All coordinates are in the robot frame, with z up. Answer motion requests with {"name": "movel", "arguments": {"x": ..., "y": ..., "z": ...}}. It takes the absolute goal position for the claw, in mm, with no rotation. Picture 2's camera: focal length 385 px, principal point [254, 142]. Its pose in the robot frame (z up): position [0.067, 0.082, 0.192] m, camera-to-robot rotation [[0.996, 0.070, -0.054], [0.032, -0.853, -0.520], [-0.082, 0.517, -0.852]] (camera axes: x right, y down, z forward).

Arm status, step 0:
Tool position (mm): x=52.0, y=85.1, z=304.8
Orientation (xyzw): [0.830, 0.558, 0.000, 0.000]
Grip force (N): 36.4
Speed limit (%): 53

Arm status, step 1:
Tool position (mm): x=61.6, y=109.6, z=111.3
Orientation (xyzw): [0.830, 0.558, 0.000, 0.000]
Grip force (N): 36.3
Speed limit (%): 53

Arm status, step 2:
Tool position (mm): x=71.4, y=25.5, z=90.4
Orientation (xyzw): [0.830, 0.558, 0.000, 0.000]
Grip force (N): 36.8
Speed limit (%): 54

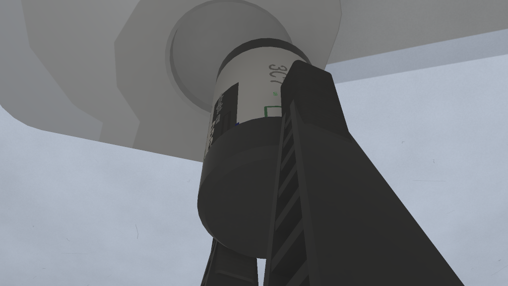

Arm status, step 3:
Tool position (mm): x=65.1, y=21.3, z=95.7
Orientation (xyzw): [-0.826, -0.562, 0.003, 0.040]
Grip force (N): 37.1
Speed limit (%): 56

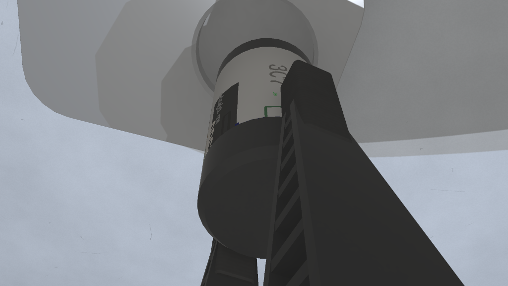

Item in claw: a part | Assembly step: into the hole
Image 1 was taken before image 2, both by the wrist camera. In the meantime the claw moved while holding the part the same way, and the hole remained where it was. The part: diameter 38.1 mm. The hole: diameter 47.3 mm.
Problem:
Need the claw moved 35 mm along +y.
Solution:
{"name": "movel", "arguments": {"x": 65.1, "y": 56.3, "z": 95.7}}

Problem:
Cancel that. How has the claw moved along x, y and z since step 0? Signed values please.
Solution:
x=13.1, y=-63.8, z=-209.1
